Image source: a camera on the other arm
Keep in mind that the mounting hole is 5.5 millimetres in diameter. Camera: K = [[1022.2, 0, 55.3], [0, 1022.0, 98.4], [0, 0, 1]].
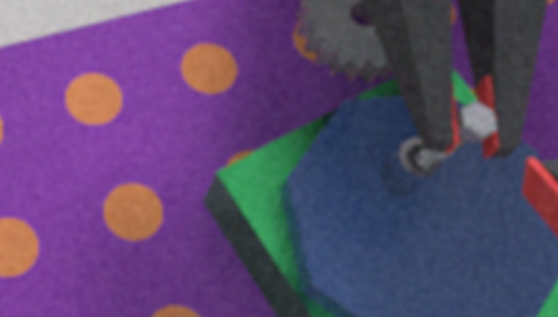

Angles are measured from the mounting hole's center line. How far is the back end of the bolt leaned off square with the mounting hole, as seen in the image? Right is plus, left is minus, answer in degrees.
9°
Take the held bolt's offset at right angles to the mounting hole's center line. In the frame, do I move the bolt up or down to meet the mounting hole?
up
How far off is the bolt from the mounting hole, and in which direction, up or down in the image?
2 mm down
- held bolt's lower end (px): (425, 159)
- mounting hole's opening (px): (420, 156)
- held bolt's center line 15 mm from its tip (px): (466, 128)
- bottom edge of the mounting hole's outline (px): (422, 169)
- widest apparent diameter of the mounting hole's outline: 29 px
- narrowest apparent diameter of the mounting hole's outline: 24 px
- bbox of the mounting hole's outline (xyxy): [406, 144, 433, 169]
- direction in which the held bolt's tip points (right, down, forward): [-0.18, 0.43, 0.88]
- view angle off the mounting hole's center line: 30°
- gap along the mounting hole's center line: 2 mm
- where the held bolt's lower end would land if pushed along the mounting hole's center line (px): (421, 164)
